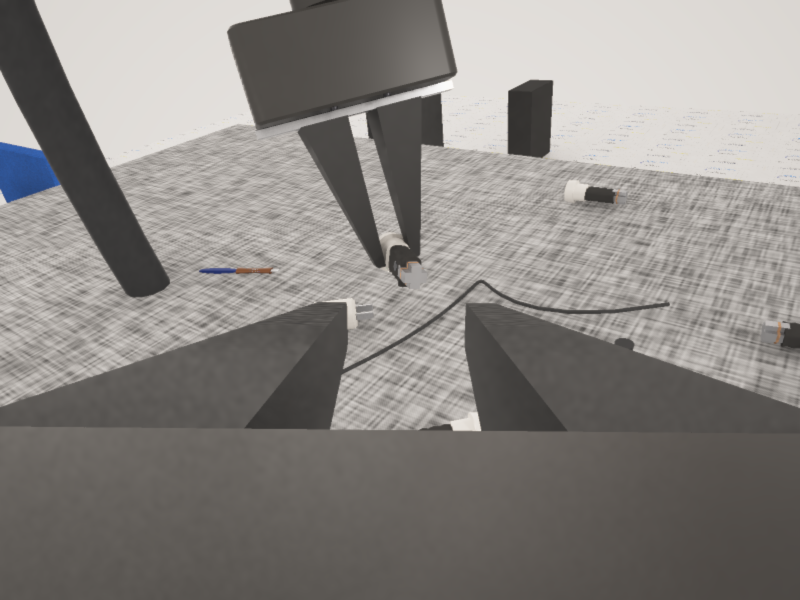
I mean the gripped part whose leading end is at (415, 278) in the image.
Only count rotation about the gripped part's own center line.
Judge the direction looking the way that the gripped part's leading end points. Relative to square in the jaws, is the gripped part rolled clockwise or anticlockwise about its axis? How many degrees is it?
18° anticlockwise

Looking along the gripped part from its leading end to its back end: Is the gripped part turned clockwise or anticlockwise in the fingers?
Clockwise
